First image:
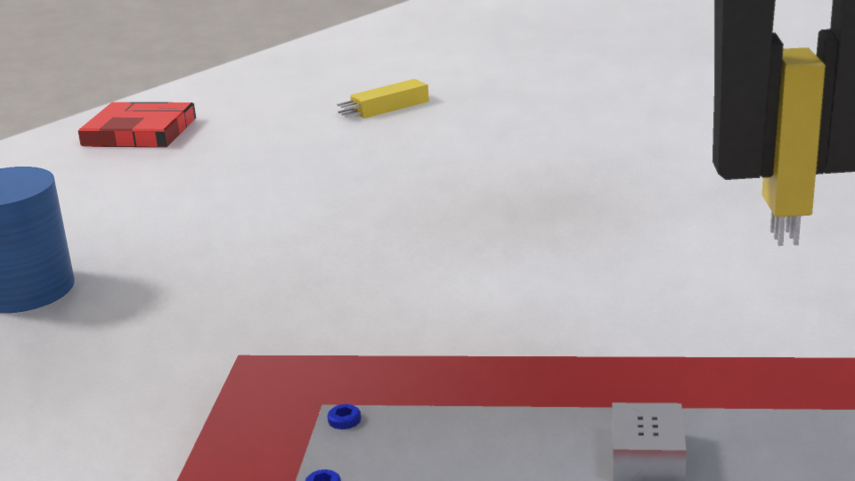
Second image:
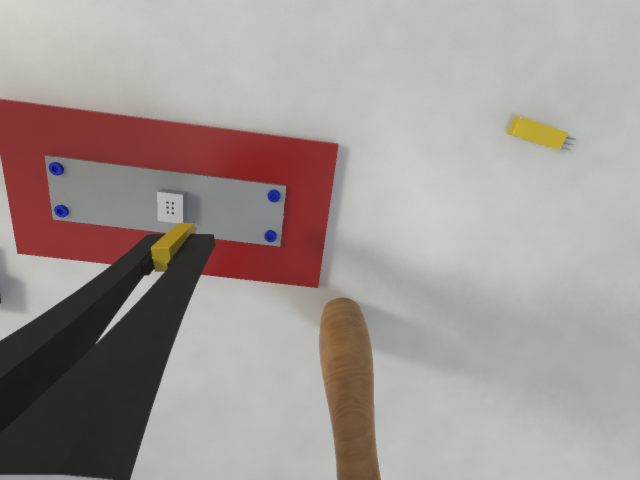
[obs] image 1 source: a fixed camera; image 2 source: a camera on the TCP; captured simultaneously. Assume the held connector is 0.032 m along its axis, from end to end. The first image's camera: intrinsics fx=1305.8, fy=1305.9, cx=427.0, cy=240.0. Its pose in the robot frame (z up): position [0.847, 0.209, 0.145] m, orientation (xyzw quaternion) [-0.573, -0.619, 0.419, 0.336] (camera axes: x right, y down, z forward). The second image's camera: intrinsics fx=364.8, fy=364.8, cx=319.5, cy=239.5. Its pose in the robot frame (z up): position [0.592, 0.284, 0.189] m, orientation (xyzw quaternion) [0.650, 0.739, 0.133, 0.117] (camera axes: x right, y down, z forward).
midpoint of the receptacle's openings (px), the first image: (648, 425)
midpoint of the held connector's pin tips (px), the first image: (784, 238)
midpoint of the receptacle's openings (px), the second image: (170, 208)
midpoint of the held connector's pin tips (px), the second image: (192, 228)
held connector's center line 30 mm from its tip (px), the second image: (163, 258)
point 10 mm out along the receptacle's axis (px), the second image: (161, 213)
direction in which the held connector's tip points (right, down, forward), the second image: [-0.02, -0.35, 0.94]
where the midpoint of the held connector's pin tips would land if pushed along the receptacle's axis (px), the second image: (215, 205)
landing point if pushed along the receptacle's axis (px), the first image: (773, 414)
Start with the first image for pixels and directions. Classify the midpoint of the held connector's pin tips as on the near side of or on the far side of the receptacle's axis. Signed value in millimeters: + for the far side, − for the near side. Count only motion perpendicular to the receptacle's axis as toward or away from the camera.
6
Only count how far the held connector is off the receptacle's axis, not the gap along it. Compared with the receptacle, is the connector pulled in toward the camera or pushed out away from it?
Pushed out
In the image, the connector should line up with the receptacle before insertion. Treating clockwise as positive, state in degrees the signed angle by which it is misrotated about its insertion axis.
-7°
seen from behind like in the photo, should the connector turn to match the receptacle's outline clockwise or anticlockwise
clockwise
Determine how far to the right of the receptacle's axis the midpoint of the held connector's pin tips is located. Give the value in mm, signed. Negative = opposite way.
22
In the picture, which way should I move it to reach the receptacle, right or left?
left
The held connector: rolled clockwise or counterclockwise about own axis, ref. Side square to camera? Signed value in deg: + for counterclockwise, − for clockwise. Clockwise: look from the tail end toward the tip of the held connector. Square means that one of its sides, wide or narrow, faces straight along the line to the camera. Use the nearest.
16
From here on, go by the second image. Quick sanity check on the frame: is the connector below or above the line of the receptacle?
Above
